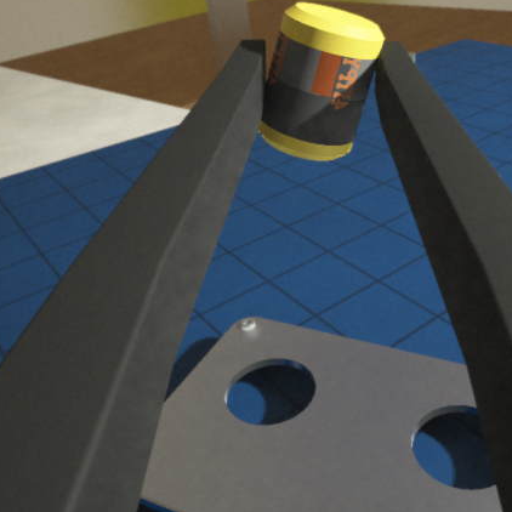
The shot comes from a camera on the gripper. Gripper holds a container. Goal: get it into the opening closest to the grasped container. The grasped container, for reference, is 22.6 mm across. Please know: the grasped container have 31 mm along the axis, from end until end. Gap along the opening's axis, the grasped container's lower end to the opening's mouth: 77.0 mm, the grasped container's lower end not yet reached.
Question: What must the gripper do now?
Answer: Swing the container's top 20° left, pivoting on its bottom. Move the container 14.4 mm left and 12.1 mm to the far side. Then slide it straight in.
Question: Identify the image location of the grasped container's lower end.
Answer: (301, 142)
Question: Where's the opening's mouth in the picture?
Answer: (270, 389)
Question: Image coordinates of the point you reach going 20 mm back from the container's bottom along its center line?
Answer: (324, 61)
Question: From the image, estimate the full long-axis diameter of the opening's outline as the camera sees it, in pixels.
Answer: 92
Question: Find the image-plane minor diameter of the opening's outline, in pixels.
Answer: 65
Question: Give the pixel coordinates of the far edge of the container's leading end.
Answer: (298, 128)
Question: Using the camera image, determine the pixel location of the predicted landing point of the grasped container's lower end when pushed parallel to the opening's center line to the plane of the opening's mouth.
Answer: (326, 414)
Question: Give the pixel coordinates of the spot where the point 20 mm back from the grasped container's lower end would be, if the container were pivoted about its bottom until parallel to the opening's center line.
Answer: (293, 59)
